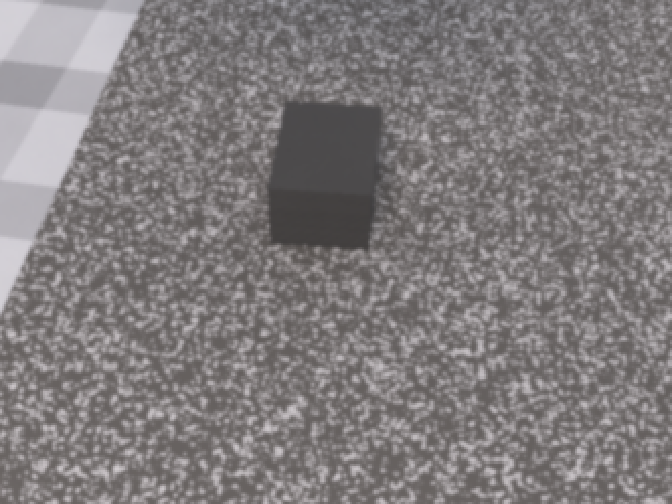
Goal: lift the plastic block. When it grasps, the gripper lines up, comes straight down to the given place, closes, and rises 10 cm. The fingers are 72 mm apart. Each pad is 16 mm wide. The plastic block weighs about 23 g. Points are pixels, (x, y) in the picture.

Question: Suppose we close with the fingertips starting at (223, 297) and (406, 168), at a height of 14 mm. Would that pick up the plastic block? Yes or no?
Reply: No
